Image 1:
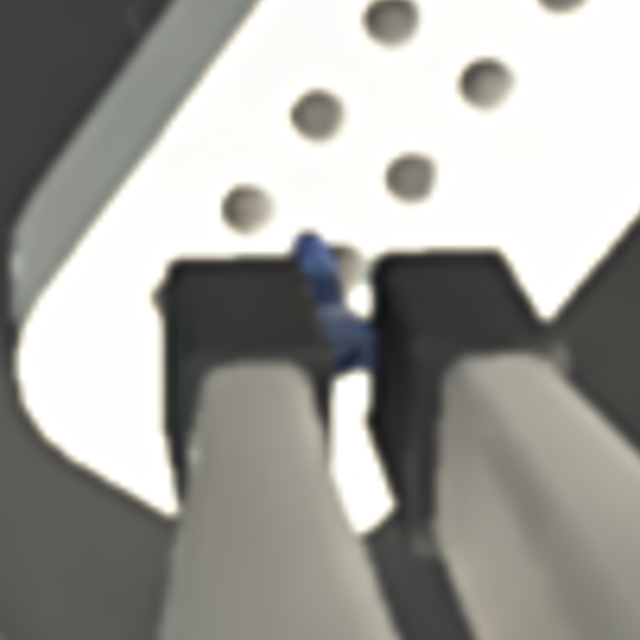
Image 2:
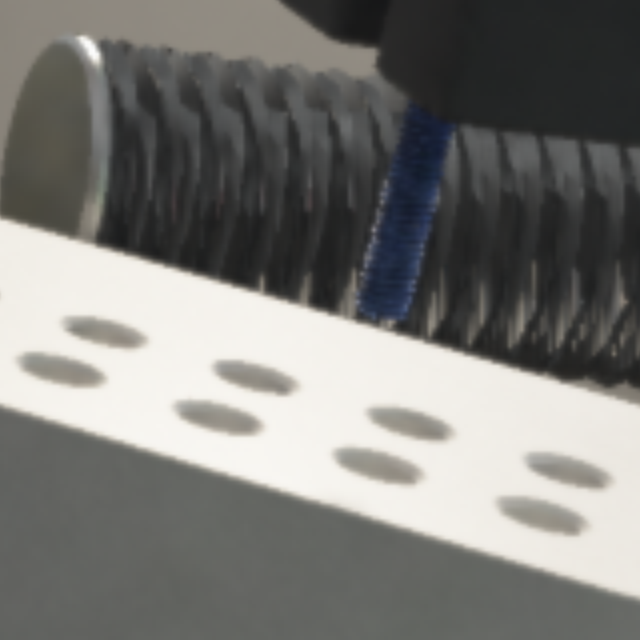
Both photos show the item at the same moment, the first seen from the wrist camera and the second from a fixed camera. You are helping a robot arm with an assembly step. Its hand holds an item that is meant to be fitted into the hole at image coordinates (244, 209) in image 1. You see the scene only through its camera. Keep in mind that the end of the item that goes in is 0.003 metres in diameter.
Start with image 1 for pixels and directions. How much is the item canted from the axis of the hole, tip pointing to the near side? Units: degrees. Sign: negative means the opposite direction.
0
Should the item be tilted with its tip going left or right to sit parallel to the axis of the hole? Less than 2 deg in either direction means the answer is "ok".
ok
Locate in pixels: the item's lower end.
(307, 243)
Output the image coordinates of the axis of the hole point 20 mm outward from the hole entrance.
(279, 317)
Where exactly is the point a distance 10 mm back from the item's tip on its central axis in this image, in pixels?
(325, 298)
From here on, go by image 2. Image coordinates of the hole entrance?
(378, 465)
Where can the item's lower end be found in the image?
(379, 311)
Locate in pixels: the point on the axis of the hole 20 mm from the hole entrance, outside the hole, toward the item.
(465, 117)
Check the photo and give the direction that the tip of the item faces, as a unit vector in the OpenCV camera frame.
[-0.21, 0.94, 0.26]
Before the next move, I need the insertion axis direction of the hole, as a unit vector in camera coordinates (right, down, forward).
[-0.21, 0.95, 0.24]
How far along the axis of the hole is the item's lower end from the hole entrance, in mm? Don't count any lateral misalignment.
7.5 mm
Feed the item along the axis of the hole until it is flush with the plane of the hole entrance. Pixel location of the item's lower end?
(348, 439)
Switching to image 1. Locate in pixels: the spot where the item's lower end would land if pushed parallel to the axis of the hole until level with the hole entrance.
(293, 206)
